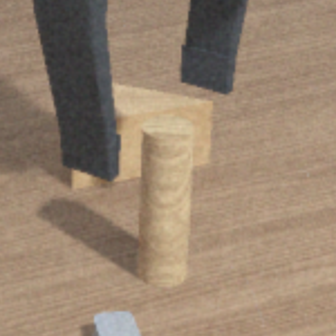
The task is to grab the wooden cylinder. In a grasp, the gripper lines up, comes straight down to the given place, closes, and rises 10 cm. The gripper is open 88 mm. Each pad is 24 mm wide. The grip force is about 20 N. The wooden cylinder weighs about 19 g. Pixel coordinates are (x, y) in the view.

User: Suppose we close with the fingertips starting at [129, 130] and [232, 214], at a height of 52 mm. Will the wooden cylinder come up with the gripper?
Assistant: Yes.
